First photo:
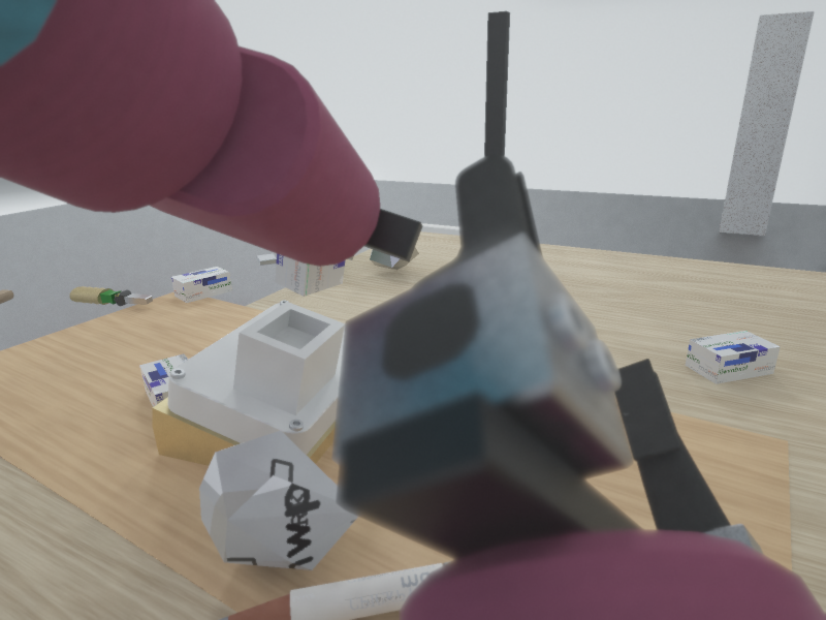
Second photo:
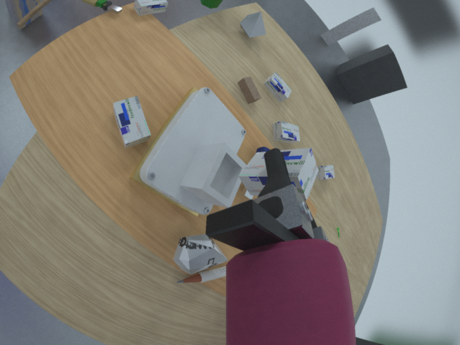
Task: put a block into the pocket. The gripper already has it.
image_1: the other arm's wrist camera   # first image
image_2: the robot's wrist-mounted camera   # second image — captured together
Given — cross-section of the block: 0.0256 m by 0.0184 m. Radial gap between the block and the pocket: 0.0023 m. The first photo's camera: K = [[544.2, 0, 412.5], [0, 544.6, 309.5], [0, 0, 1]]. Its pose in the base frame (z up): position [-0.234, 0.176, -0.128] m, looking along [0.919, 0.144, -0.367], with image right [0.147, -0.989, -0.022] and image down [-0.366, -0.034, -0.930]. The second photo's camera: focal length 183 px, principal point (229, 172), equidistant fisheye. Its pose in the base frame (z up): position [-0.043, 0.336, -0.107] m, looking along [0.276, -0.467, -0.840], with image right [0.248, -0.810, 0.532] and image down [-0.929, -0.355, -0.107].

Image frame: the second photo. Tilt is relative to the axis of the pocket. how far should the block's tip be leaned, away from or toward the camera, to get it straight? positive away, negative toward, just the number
-3°
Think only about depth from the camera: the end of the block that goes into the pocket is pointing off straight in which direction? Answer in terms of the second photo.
Away from the camera
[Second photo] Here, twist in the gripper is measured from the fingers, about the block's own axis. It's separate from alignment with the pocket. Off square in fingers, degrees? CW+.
+16°
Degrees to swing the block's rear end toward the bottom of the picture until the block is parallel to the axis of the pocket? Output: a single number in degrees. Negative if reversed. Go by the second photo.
2
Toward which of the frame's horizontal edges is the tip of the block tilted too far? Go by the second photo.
Toward the bottom edge
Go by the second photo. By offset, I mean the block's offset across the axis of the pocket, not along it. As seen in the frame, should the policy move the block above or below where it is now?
Below
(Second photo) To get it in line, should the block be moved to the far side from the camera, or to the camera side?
To the camera side, 3.5 mm.
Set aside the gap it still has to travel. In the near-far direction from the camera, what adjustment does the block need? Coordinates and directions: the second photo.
Move it nearer the camera.
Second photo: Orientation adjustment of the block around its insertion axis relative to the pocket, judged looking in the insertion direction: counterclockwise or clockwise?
counterclockwise
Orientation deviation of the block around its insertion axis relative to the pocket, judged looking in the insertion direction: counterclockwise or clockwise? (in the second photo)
clockwise
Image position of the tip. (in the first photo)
(309, 283)
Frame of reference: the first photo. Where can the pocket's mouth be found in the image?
(295, 328)
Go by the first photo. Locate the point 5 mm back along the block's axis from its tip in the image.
(310, 273)
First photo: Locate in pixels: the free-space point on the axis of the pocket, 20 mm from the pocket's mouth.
(300, 290)
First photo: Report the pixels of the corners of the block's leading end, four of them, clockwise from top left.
(274, 282), (314, 270), (342, 283), (303, 296)
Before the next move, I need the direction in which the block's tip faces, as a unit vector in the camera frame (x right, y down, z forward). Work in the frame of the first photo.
[-0.17, 0.89, 0.42]
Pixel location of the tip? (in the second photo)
(253, 173)
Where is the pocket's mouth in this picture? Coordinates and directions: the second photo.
(227, 176)
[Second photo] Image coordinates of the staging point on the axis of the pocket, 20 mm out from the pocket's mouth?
(247, 177)
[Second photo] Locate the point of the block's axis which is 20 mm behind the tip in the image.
(276, 173)
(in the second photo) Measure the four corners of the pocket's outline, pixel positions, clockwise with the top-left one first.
(226, 152), (242, 168), (228, 199), (209, 186)
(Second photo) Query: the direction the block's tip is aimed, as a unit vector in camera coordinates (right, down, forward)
[-0.67, 0.00, 0.74]
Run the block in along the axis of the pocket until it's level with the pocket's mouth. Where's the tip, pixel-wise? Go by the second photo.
(230, 172)
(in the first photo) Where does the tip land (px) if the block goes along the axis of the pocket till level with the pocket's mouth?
(302, 325)
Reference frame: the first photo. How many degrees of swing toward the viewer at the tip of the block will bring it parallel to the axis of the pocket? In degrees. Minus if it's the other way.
-2
